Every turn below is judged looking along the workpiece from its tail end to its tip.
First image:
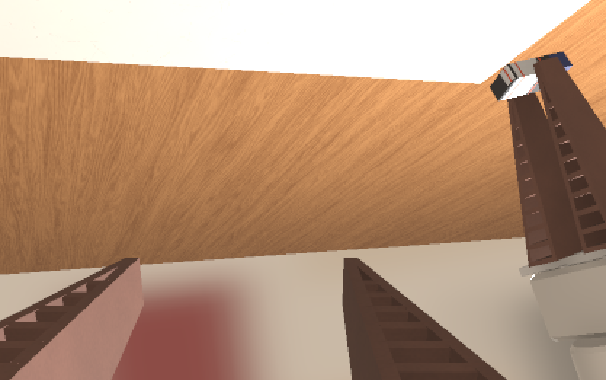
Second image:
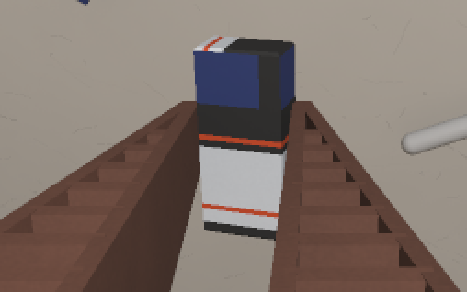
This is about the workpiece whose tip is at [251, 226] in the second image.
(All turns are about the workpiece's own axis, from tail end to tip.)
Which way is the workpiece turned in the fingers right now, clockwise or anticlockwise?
Clockwise
